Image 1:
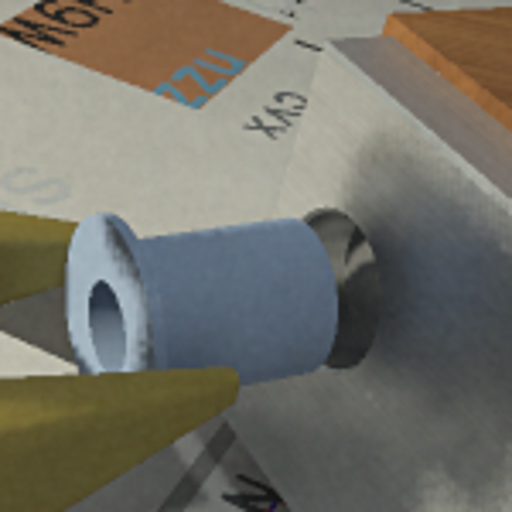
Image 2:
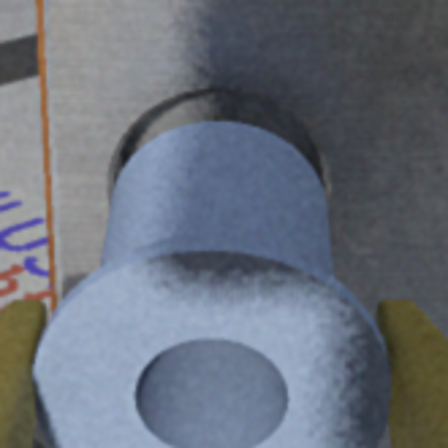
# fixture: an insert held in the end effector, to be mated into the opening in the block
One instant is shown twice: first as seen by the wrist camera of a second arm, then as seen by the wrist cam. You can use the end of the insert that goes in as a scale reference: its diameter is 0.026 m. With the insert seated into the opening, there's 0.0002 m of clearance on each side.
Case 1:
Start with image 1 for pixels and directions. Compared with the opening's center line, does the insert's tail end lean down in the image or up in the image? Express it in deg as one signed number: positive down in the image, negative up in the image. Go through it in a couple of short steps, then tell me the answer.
Leading end at (293, 297)
30 mm back along its center line: (129, 324)
If it were straight, that would be at (132, 321)
The difference has a component of 2.6 px down in the image
At about 6.4 px/mm, that's 2.6 / 6.4 = 0.4 mm
Its tail end leans asin(0.4 / 30) = 1° that way, so its leading end points up in the image
Final answer: 1
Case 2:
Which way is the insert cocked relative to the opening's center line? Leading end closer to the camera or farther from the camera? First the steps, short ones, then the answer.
If it were straight, the insert would be seen about 57° from end-on
It's seen about 59° from end-on
Its tail end leans 59 - 57 = 2° farther from the camera, so its leading end points closer to the camera
Final answer: closer
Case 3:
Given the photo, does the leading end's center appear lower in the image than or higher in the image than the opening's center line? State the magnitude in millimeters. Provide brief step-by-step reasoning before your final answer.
Leading end at (293, 297), opening at (328, 292)
Gap along the axis ≈ 6.8 mm
Pushed straight in, it lands at (327, 291)
Its miss has a component of 0.5 px up in the image
Scale that way ≈ 6.0 px/mm
Offset = 0.5 / 6.0 = 0.1 mm
Final answer: higher, 0.1 mm
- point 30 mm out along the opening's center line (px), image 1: (170, 316)
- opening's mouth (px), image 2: (218, 190)
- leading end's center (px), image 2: (218, 216)
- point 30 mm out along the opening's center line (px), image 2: (220, 326)
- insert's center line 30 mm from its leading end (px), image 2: (212, 373)
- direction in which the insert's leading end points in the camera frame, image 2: [0.03, -0.54, 0.84]
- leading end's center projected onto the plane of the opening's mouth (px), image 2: (218, 189)
